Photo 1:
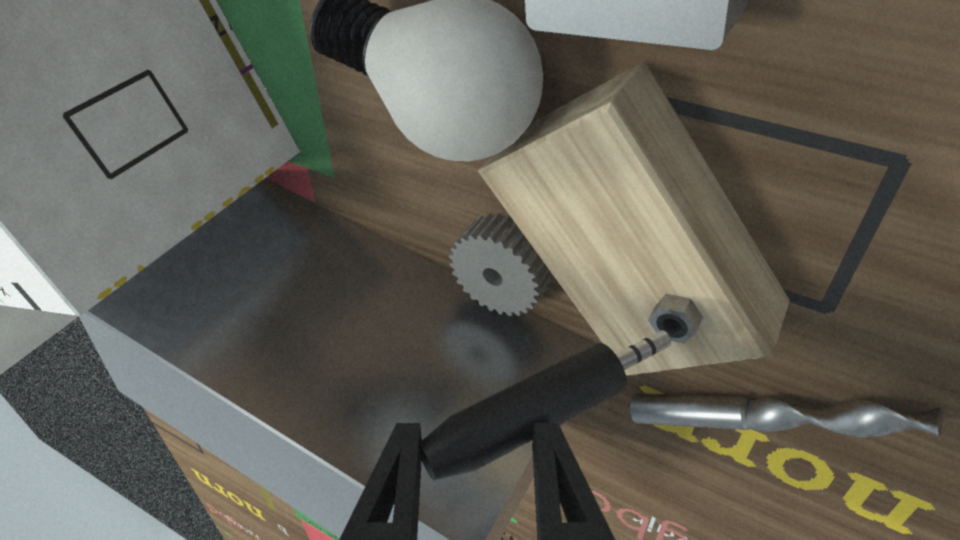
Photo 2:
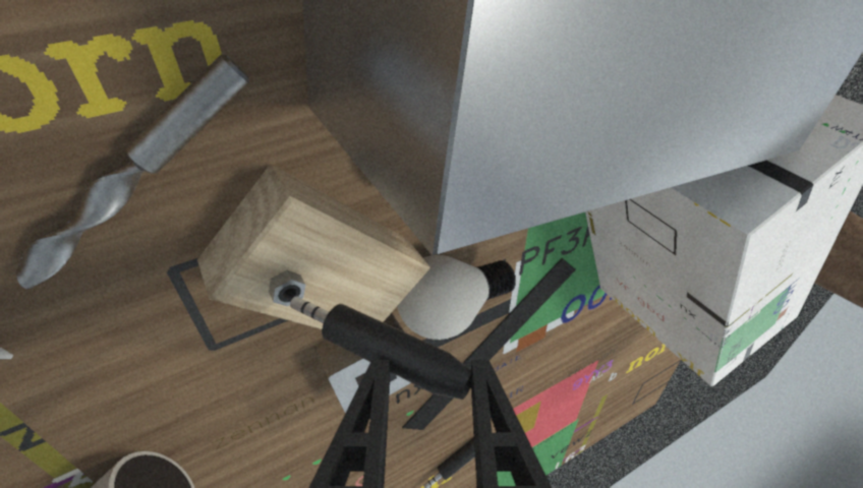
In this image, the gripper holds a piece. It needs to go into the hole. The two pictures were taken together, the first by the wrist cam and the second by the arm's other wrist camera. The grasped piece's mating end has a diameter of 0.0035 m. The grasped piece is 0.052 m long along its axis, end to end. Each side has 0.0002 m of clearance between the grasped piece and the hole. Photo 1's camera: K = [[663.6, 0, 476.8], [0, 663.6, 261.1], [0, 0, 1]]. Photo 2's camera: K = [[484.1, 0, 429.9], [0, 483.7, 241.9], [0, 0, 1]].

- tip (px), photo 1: (666, 337)
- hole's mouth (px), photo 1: (671, 325)
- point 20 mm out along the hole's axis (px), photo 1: (637, 399)
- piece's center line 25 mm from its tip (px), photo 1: (560, 392)
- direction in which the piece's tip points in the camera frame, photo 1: [0.87, -0.36, 0.35]
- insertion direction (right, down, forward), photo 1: [0.49, -0.60, 0.63]
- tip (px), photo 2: (293, 301)
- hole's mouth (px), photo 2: (289, 293)
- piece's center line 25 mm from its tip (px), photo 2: (369, 338)
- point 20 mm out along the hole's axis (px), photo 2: (314, 346)
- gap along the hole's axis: 3.4 mm
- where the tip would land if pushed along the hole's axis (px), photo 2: (289, 293)
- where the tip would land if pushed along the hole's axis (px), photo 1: (672, 326)
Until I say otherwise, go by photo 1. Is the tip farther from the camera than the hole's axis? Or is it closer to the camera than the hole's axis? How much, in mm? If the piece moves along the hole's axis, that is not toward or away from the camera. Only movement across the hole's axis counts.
0.0 mm
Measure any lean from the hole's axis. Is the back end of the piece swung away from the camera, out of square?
Yes
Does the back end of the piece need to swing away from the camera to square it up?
No
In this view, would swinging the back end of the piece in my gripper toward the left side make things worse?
Yes
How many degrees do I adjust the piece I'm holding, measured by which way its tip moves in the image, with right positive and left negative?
-30°
